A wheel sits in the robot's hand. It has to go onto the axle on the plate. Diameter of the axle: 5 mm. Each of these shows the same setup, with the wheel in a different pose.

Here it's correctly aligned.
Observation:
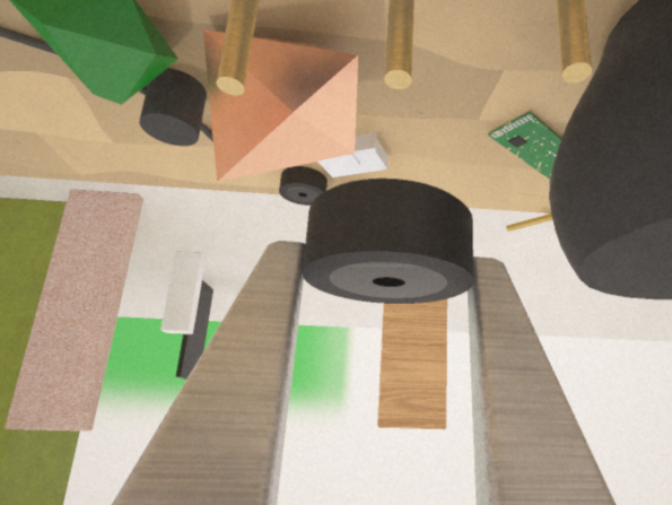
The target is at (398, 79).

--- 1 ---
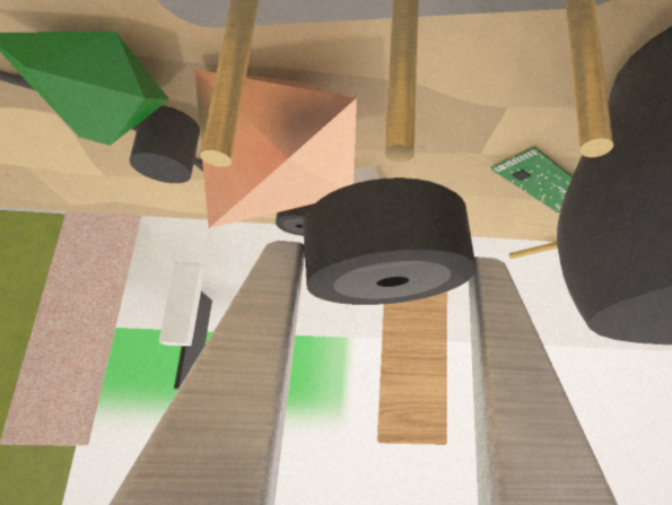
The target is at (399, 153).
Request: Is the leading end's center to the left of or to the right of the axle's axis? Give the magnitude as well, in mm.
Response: 1.9 mm left
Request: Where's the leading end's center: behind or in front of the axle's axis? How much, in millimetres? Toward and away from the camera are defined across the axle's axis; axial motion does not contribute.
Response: 2.9 mm behind
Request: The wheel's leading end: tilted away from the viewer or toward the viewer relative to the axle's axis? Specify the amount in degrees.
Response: 1° toward
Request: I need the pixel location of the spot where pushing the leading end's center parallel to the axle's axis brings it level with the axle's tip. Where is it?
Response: (388, 162)
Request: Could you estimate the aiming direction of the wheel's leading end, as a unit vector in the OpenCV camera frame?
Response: [-0.12, -0.95, 0.28]

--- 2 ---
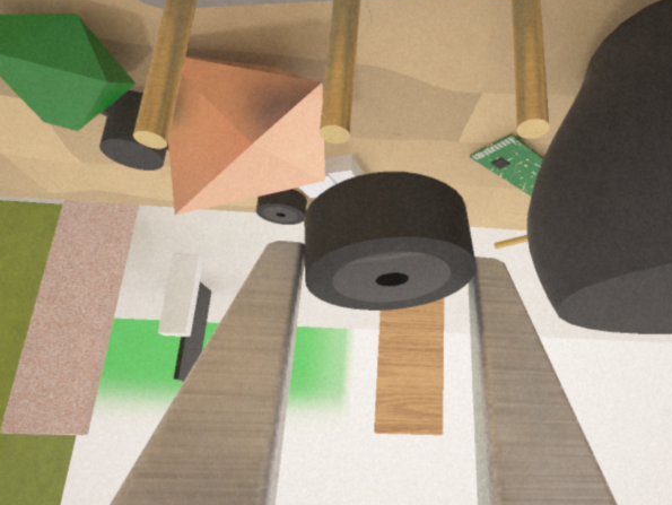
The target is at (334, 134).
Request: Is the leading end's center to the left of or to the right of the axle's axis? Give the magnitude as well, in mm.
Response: 9.5 mm right
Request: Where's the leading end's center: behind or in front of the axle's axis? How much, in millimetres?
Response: 4.0 mm behind
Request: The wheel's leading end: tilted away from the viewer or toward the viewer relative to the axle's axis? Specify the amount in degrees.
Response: 7° away
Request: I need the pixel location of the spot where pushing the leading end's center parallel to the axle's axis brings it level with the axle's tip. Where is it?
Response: (389, 154)
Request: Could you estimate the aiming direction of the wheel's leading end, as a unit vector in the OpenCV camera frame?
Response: [-0.11, -0.91, 0.39]

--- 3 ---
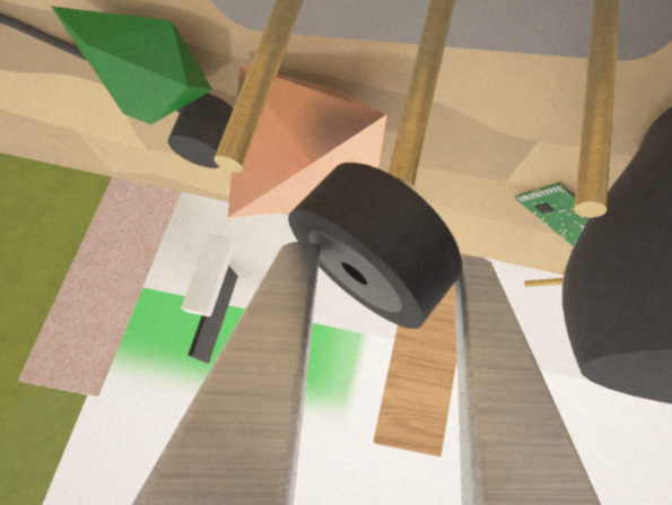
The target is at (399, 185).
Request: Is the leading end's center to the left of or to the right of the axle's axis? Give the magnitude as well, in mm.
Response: 1.2 mm right
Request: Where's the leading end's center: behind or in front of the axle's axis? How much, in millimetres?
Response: 0.9 mm in front
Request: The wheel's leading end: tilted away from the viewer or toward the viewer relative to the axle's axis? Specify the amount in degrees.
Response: 1° away
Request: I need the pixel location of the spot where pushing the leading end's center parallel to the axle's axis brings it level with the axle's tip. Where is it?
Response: (406, 184)
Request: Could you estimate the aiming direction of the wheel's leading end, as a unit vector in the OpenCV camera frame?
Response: [0.59, -0.74, 0.33]

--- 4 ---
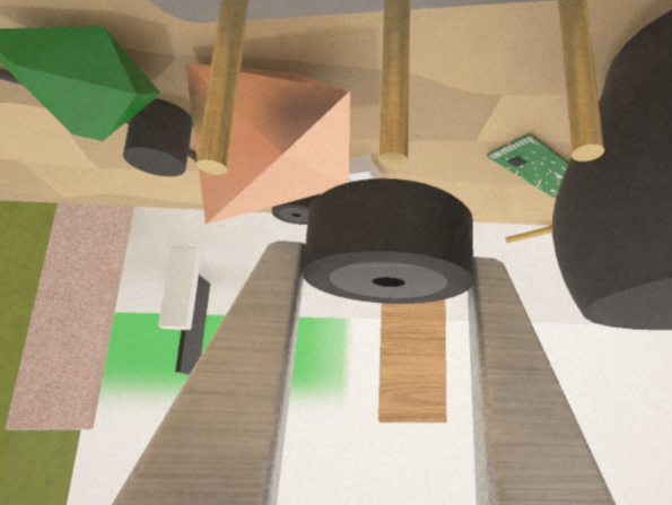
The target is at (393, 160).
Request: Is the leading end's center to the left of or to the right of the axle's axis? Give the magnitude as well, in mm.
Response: 0.1 mm left
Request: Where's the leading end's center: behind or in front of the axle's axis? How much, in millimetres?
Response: 1.3 mm behind
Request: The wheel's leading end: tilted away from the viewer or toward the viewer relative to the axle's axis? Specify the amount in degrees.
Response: 1° away
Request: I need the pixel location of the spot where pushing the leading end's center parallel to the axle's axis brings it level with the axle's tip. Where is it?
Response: (393, 164)
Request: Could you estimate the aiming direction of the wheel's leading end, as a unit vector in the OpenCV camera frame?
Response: [0.03, -0.96, 0.29]

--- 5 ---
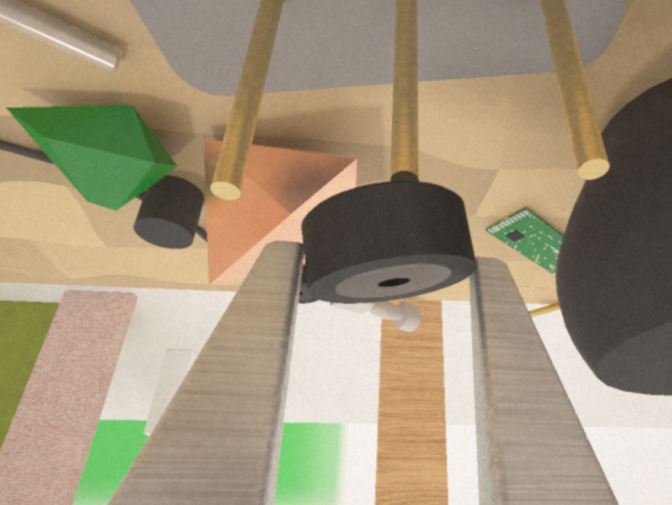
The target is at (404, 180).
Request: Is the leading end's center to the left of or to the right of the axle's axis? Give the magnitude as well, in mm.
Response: 3.4 mm left
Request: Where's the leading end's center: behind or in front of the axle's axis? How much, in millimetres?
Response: 0.2 mm behind
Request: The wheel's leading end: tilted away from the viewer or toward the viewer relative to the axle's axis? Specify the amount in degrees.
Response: 14° toward
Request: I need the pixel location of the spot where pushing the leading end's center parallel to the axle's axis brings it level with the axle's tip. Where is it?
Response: (384, 180)
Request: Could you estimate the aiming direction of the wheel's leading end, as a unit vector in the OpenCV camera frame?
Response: [-0.16, -0.96, 0.22]

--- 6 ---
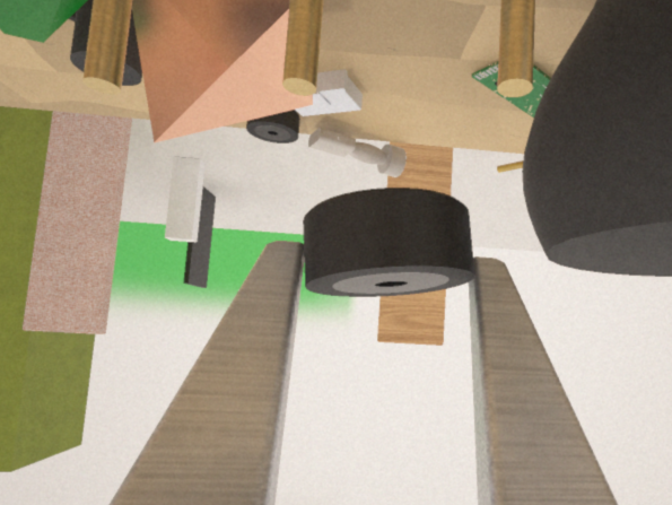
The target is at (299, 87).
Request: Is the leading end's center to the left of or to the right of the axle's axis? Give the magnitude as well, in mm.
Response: 15.1 mm right
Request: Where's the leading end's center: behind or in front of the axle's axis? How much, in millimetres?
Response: 5.3 mm behind
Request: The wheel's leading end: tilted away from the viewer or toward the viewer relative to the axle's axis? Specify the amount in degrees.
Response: 5° away
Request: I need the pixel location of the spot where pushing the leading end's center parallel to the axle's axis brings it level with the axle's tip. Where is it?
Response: (393, 116)
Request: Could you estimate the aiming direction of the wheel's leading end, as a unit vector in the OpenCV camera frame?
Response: [-0.07, -0.99, 0.16]

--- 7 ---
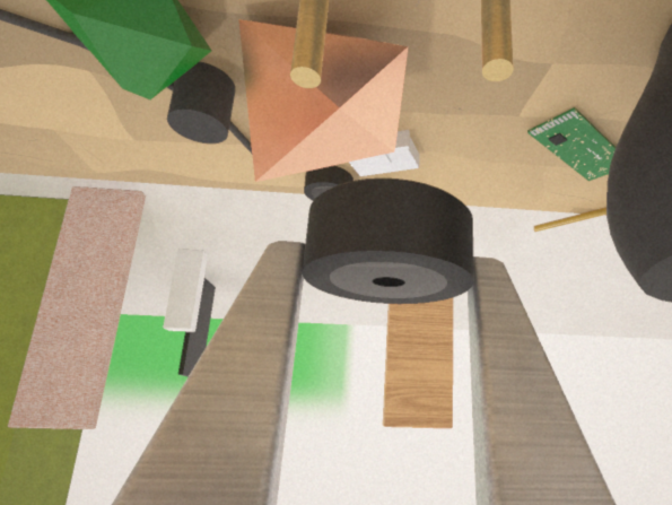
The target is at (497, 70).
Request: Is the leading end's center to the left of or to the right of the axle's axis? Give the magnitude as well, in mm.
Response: 17.2 mm left
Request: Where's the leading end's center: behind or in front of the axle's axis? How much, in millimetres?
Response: 7.5 mm behind
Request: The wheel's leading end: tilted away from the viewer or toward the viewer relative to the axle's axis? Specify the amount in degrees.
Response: 0°
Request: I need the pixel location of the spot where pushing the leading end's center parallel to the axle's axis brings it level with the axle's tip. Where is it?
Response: (397, 102)
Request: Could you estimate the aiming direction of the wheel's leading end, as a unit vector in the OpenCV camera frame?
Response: [0.03, -0.96, 0.29]
